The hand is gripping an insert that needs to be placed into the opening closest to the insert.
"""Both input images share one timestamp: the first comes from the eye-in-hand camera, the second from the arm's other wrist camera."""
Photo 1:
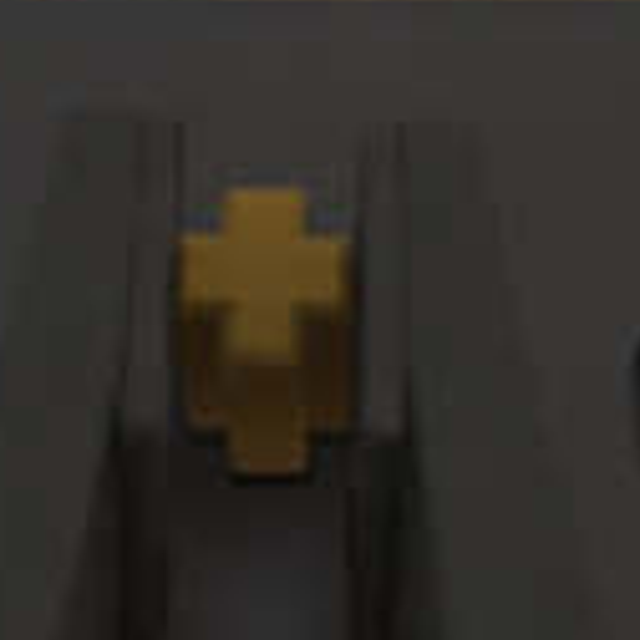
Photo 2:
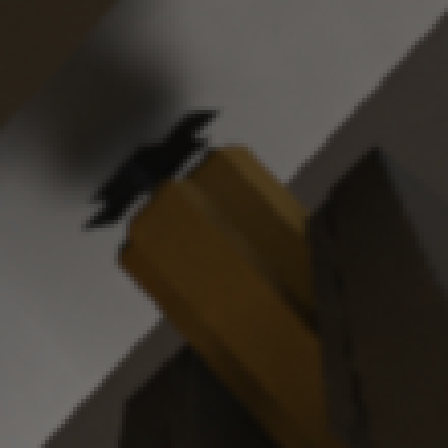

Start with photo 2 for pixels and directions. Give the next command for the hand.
It's lined up and straight, so slide it straight in.
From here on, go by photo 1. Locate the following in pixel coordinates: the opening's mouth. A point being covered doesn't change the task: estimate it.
(270, 405)
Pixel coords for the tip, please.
(271, 398)
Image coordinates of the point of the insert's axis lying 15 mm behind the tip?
(267, 338)
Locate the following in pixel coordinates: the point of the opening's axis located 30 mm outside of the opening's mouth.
(272, 290)
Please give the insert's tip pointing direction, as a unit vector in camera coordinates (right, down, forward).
[-0.04, 0.25, 0.97]
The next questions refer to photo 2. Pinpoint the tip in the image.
(173, 194)
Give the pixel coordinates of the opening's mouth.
(151, 169)
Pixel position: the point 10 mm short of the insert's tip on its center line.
(284, 315)
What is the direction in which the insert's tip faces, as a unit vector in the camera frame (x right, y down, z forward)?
[-0.69, -0.67, 0.28]
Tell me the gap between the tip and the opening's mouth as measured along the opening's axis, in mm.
2
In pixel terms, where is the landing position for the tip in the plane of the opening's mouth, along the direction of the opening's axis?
(151, 169)
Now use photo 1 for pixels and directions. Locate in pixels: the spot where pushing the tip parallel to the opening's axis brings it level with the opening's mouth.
(271, 405)
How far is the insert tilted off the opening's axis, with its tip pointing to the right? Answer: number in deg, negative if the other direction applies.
+1
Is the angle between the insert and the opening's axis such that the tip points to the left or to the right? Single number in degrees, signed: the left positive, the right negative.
-1
